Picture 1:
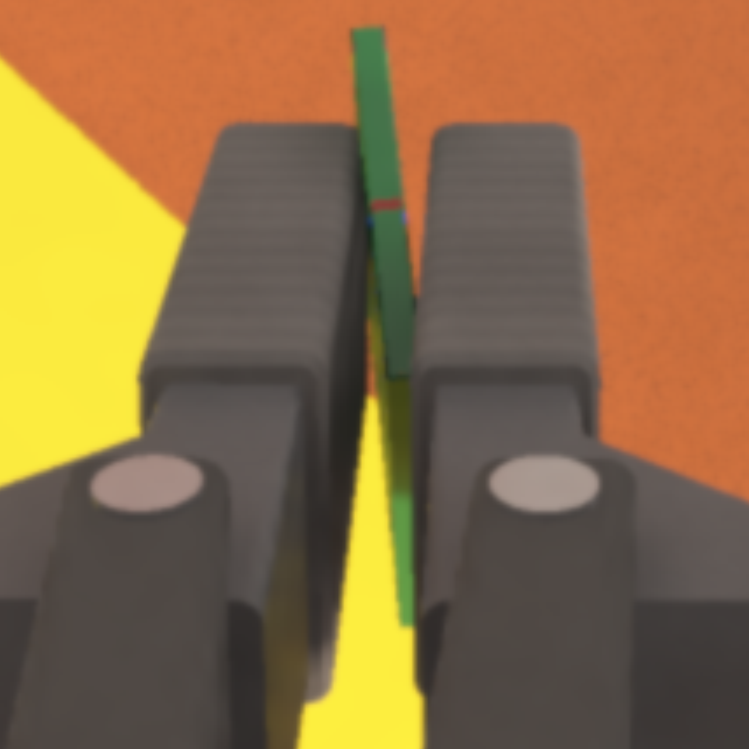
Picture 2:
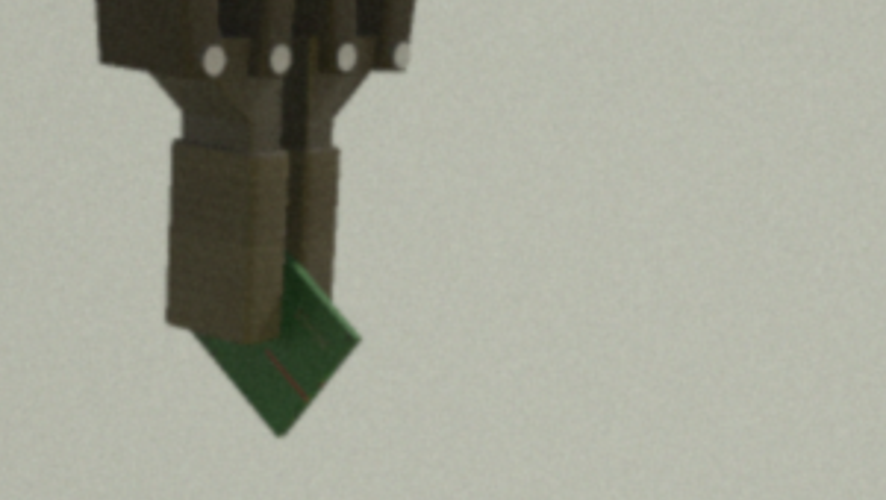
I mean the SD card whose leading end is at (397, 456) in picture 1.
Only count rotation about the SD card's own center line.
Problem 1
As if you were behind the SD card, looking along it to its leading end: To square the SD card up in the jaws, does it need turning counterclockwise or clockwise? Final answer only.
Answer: clockwise

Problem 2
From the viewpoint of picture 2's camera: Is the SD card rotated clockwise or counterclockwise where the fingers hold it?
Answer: clockwise

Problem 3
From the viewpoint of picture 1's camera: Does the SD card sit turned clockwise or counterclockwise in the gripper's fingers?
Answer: counterclockwise

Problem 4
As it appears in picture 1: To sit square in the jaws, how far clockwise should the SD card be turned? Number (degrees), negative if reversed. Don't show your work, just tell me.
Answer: 7
